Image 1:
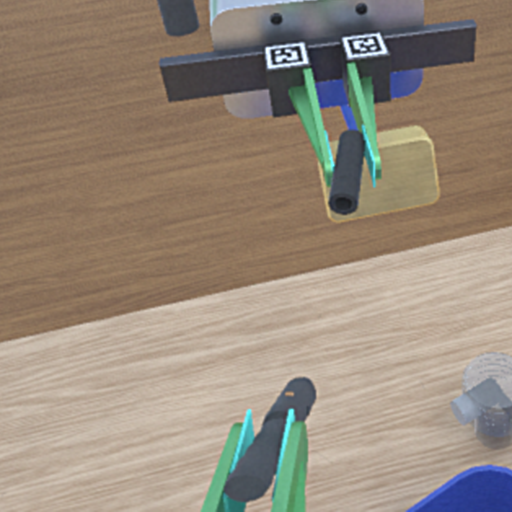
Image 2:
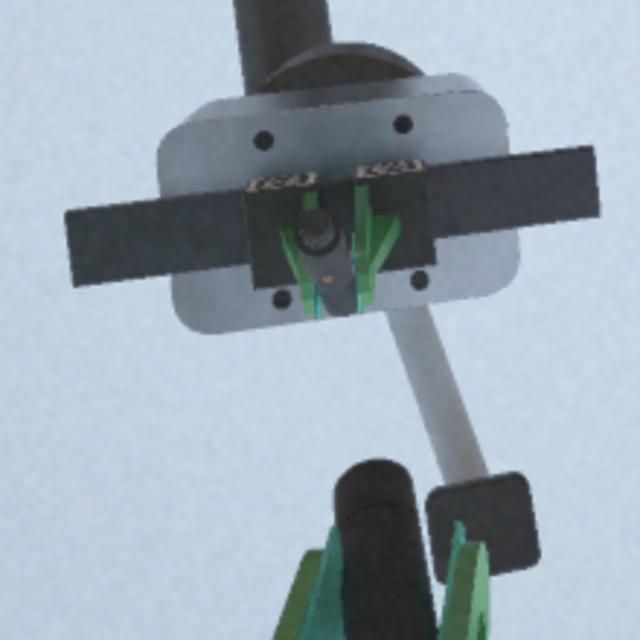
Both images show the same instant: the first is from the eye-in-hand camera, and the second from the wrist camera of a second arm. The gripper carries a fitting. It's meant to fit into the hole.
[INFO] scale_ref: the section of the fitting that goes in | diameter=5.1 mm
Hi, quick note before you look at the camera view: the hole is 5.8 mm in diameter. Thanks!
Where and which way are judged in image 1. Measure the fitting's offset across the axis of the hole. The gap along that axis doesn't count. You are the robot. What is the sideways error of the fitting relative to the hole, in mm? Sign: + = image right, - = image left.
-2.9 mm

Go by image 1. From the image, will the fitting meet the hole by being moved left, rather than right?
No

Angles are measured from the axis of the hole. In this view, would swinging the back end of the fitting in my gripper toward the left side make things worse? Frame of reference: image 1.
Yes

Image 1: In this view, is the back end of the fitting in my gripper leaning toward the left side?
Yes

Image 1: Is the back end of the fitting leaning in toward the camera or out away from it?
toward

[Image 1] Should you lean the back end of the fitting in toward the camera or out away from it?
away

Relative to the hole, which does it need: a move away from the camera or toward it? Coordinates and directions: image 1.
toward

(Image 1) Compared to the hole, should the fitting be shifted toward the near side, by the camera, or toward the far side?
Toward the near side, 5.0 mm.

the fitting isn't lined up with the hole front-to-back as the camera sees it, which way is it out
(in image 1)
back, away from the camera
